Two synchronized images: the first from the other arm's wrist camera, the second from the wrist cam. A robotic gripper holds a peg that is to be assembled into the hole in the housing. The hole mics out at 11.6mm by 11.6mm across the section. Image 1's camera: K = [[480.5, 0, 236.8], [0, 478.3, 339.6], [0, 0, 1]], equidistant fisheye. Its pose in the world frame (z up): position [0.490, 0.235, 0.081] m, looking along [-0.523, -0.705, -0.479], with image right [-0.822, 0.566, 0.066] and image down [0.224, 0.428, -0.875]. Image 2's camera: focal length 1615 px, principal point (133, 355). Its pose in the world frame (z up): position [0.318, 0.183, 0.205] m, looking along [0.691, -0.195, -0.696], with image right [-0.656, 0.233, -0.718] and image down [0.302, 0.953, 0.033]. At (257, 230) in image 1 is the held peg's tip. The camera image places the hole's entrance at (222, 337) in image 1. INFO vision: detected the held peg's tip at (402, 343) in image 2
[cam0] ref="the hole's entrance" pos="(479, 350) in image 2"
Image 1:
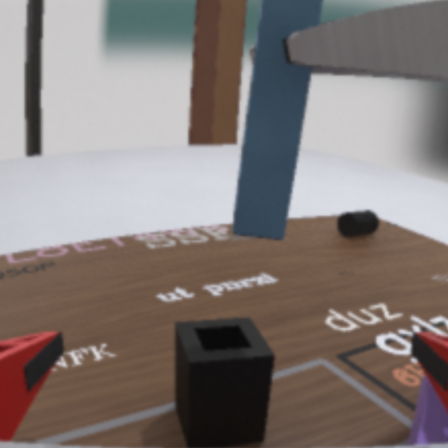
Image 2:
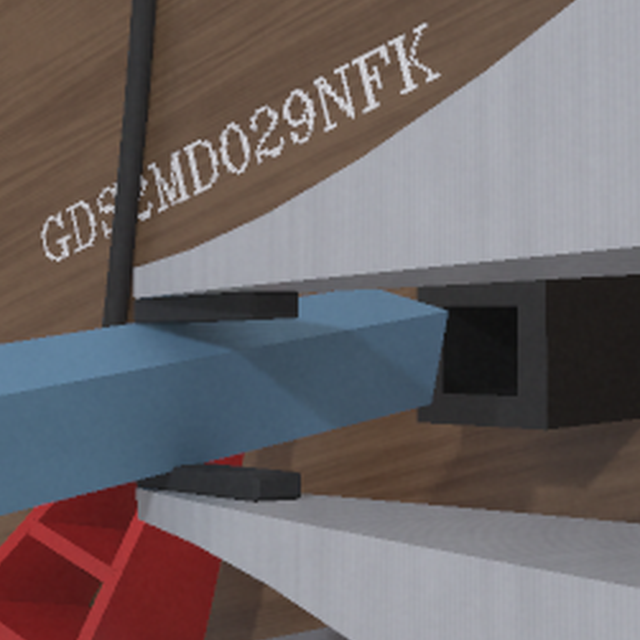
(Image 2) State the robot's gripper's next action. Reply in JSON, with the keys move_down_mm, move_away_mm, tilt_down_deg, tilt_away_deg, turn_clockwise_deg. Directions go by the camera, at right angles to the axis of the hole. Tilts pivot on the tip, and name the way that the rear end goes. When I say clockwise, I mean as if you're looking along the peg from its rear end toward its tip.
{"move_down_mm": 1.3, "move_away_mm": 7.1, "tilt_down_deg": -5, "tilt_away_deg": 1, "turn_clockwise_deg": -16}

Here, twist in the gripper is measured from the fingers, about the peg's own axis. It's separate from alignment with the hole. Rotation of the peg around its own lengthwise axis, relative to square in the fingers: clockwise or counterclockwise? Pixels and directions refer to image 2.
Clockwise

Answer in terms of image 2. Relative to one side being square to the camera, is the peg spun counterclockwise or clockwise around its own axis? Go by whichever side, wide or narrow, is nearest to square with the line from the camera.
Clockwise

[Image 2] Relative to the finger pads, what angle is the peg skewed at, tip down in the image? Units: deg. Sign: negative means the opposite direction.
-7

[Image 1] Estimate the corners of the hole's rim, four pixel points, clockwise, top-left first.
(193, 328), (238, 325), (252, 347), (203, 351)

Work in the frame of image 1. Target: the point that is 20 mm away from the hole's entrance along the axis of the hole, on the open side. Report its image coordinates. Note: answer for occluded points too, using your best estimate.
(227, 258)

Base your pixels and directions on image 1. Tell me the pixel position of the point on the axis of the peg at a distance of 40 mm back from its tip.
(283, 51)

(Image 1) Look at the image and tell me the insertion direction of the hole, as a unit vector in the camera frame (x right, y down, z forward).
[-0.07, 0.88, 0.48]

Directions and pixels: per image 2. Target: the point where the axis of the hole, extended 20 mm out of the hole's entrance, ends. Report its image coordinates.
(385, 355)

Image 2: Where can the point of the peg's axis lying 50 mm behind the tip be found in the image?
(96, 407)

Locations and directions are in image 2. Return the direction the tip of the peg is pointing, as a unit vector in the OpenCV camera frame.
[0.69, -0.12, 0.71]

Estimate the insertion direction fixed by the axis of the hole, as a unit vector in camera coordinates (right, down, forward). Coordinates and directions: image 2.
[0.72, -0.03, 0.70]

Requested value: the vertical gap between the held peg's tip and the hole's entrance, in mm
26.0 mm

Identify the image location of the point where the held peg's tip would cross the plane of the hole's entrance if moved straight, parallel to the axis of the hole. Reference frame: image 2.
(526, 338)

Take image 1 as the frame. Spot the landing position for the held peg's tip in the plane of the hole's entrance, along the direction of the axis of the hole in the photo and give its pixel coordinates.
(248, 332)

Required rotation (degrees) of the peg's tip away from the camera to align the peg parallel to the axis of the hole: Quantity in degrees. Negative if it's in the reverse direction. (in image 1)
-5

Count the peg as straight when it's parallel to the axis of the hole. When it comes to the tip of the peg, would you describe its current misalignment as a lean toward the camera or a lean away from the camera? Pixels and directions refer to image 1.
Away
